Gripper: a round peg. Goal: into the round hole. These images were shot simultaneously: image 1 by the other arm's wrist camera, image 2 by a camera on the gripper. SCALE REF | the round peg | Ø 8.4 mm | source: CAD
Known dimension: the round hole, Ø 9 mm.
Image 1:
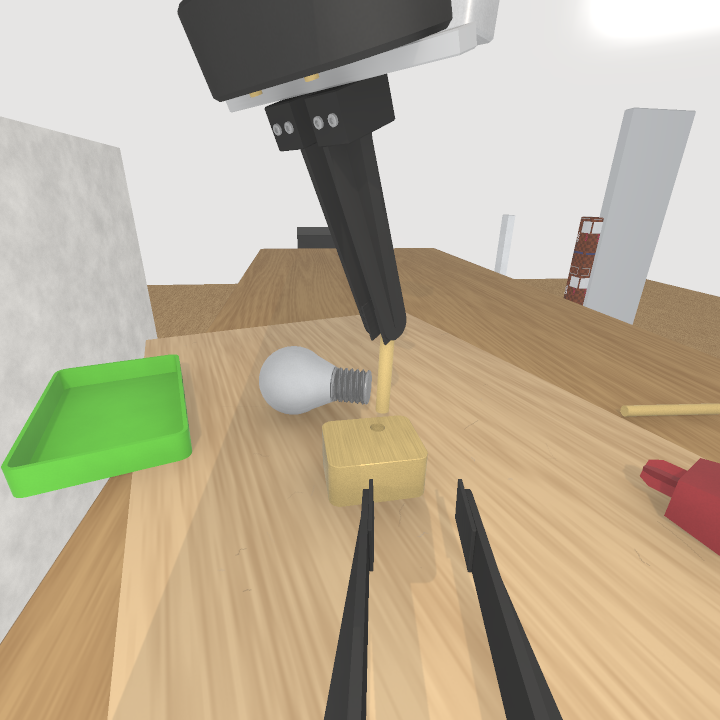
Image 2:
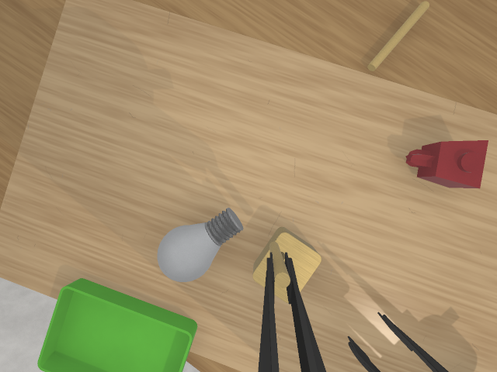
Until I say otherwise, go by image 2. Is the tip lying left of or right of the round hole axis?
left
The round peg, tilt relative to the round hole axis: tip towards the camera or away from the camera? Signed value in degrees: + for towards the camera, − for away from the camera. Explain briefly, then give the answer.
Tip at [273, 246]
50 mm back along its center line: [278, 264]
If it were straight, that would be at [278, 267]
The difference has a component of 3.5 px towards the camera
At about 1.5 px/mm, that's 3.5 / 1.5 = 2.3 mm
Its back end leans asin(2.3 / 50) = 3° that way, so its tip points away from the camera
=> -3
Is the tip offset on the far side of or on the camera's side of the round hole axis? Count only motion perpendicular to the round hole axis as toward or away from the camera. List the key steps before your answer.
Image 2: tip at [273, 246], round hole at [280, 256]
Image 1: tip at [382, 410], round hole at [377, 427]
Let g be the gap along the axis, d the offset away from image 2's camera, and s the offset to the right in image 2
s ≈ -3.4 mm
In image 2 it looks -9.7 mm out along the axis: 0.33 g + 0.94 d + 0.02 s = -9.7
In image 1 it looks 10.6 mm out along the axis: 0.84 g - 0.48 d - 0.25 s = 10.6
Solving: g = 4.8 mm, d = -11.9 mm
=> camera's side
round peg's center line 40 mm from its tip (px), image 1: [386, 349]
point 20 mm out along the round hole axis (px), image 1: [378, 397]
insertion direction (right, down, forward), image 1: [-0.01, 0.92, 0.39]
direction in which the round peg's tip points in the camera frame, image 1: [-0.04, 0.93, 0.35]
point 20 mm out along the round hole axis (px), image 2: [282, 264]
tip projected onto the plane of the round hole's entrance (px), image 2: [273, 244]
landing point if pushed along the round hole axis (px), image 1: [381, 417]
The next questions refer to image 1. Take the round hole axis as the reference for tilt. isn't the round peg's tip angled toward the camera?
yes
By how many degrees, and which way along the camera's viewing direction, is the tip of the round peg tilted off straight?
2° toward the camera
